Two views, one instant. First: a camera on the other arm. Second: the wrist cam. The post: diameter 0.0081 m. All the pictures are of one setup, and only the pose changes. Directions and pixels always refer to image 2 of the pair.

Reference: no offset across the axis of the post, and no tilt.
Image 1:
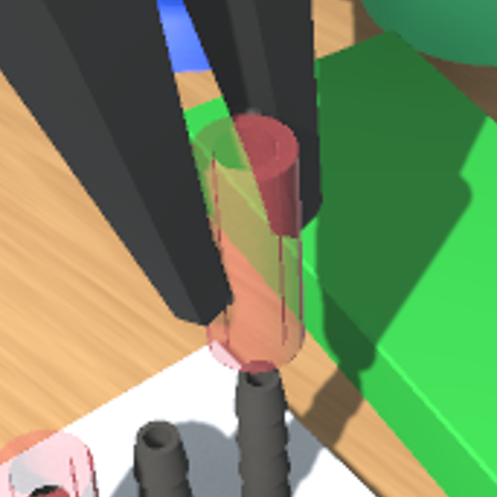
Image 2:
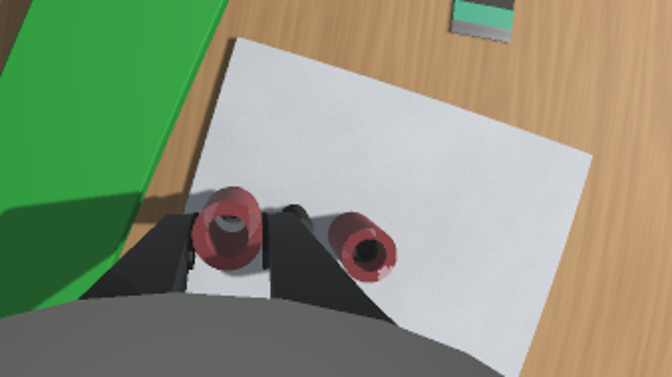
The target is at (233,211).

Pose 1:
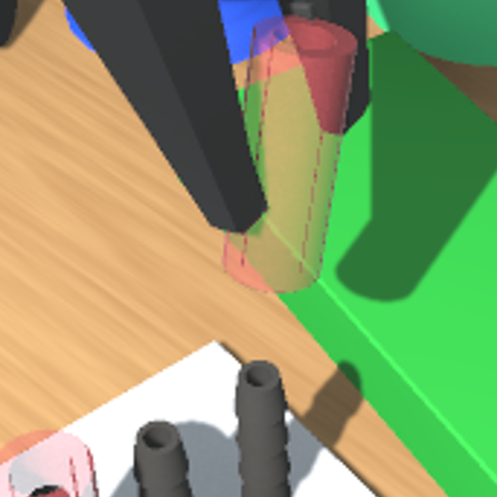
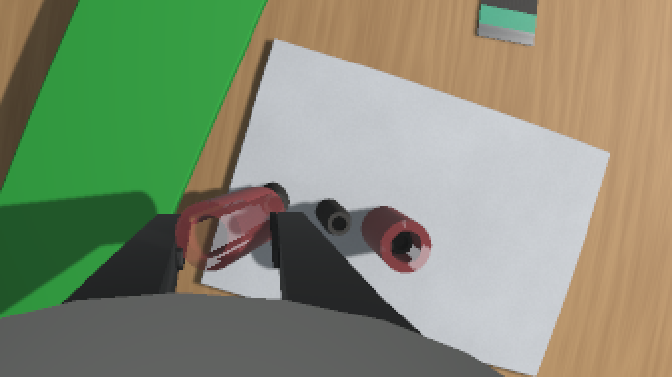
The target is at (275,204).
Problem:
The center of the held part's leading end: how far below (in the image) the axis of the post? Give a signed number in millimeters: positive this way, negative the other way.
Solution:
0
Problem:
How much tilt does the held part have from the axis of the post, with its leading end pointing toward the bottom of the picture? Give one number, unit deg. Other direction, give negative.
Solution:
-1
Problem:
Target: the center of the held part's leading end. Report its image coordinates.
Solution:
(258,214)
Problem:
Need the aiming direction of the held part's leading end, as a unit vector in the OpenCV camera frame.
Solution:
[0.27, -0.10, 0.96]

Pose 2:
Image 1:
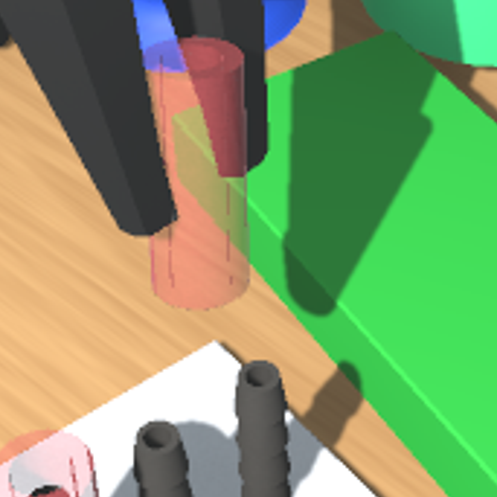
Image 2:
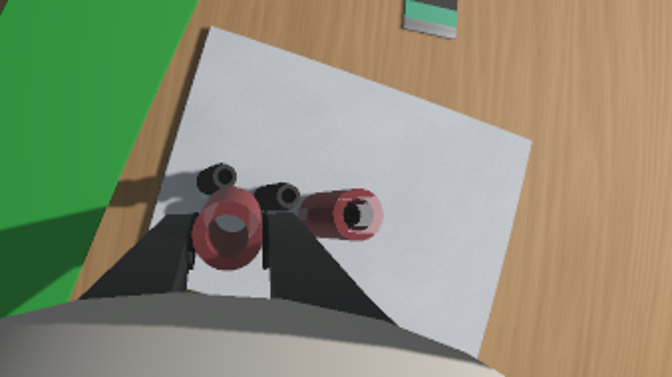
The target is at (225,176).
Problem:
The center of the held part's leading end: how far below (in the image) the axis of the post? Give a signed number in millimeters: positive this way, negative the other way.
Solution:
10
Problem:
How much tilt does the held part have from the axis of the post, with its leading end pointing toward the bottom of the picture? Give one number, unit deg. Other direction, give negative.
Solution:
-7
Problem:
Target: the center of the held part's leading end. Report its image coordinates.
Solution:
(232,214)
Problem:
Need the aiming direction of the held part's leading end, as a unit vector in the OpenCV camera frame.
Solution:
[-0.02, -0.10, 1.00]

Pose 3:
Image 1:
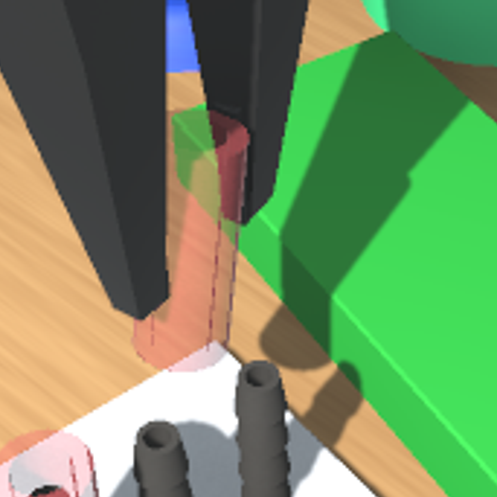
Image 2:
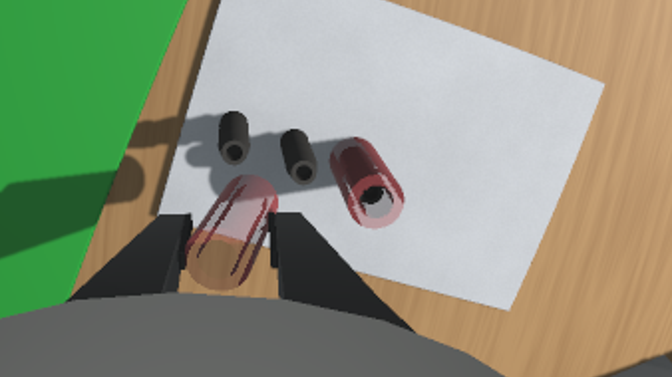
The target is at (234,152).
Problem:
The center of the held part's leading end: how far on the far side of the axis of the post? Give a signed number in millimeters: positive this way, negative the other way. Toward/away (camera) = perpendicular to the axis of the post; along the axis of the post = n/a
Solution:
11
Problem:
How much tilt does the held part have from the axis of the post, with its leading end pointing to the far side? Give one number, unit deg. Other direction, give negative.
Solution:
1
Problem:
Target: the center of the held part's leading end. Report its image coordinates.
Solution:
(250,201)
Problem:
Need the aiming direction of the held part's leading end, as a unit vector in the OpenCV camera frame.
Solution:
[0.16, -0.32, 0.93]
